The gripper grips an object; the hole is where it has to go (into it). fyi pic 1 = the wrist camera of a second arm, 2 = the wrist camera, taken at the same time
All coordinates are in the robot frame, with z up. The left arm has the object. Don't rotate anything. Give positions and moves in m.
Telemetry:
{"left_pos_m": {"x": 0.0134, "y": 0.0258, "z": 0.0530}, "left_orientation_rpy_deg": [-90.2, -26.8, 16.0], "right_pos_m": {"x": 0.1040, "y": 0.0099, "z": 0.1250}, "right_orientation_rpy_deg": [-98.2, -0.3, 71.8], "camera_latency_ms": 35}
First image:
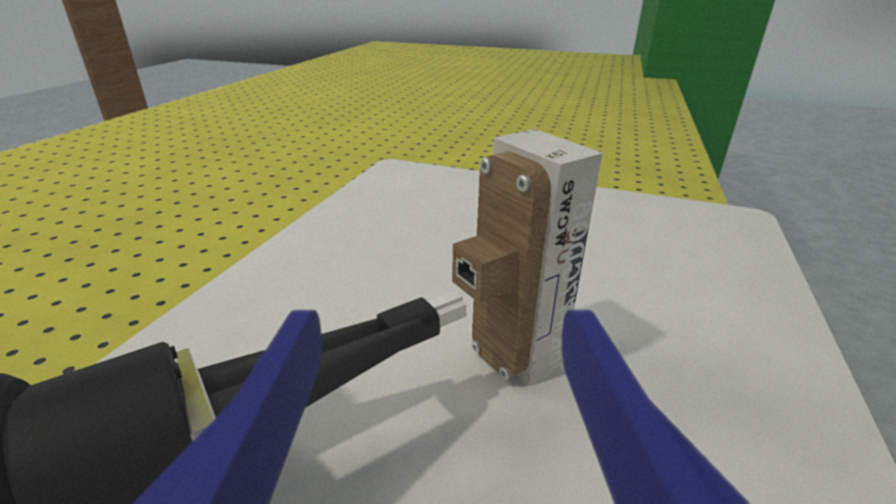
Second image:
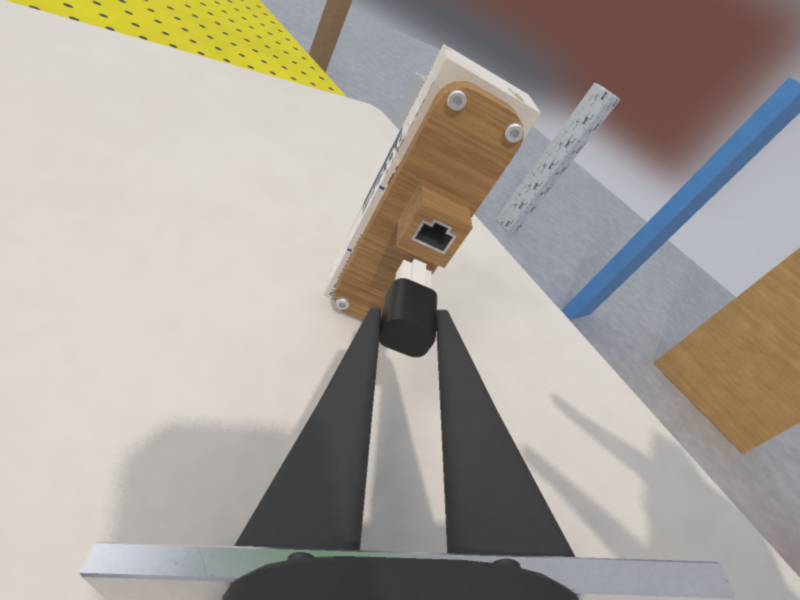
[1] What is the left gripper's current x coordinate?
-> 0.0134 m
